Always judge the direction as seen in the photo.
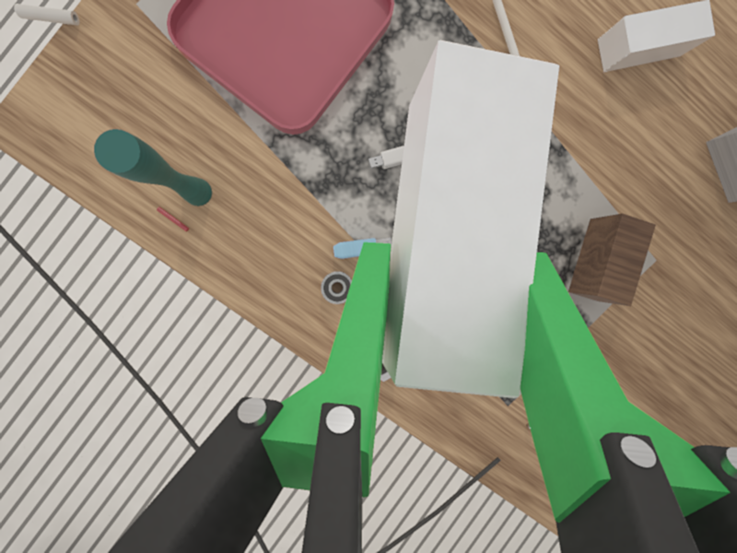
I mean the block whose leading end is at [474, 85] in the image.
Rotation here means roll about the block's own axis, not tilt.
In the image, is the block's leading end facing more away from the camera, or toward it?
Away
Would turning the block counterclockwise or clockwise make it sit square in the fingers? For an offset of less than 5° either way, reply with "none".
Counterclockwise
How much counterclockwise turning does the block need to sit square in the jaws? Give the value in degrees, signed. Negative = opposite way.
11.0
